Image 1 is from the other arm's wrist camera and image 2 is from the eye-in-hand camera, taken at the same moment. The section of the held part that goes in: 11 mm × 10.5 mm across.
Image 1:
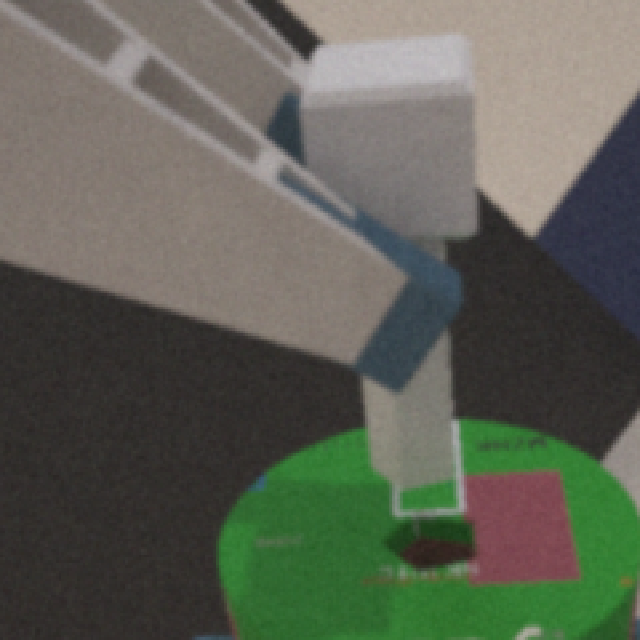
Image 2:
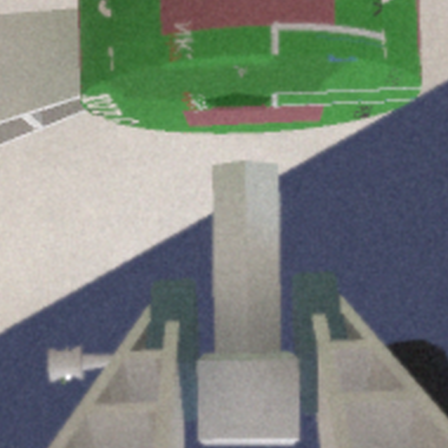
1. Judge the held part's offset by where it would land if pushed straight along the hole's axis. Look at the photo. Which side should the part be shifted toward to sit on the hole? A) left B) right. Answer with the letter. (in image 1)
B

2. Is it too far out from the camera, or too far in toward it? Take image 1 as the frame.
Too far out from the camera, 1.0 mm.

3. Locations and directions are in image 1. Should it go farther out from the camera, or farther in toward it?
Farther in toward the camera, 1.0 mm.

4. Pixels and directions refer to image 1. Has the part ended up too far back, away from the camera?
Yes
